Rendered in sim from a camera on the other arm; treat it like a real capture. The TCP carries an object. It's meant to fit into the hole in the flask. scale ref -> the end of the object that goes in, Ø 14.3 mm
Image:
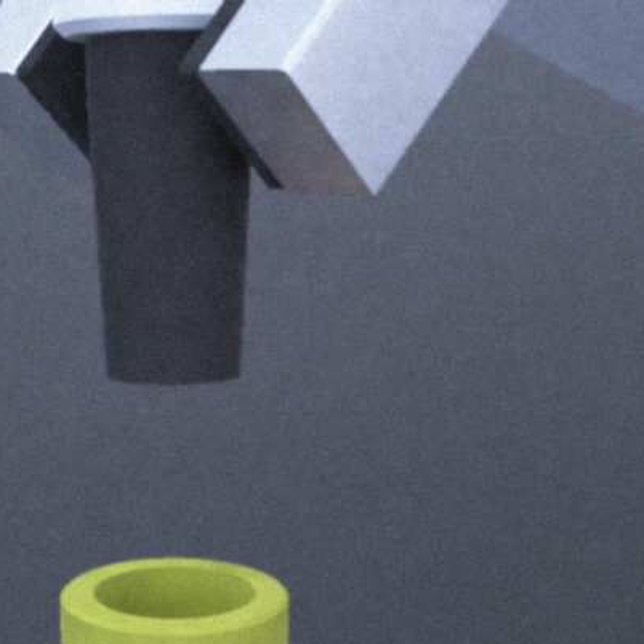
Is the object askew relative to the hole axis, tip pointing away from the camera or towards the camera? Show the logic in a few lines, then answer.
If it were straight, the object would be seen about 79° from end-on
It's seen about 82° from end-on
Its rear end leans 82 - 79 = 3° away from the camera, so its tip points towards the camera
So: towards
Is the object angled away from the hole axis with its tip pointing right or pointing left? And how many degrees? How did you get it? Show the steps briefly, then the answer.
Tip at [173, 375]
30 mm back along its center line: [169, 25]
If it were straight, that would be at [173, 24]
The difference has a component of 3.7 px left
At about 11.8 px/mm, that's 3.7 / 11.8 = 0.3 mm
Its rear end leans asin(0.3 / 30) = 1° that way, so its tip points right
So: right, 1°
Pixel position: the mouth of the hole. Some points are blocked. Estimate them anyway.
[174, 591]
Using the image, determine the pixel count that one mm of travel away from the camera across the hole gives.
3.5
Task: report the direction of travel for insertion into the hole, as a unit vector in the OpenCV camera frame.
[0.00, 0.97, 0.25]
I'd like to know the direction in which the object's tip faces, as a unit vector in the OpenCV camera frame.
[0.01, 0.98, 0.20]
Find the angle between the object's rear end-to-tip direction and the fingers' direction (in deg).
42°
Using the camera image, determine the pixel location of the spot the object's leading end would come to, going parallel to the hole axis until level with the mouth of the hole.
[173, 590]
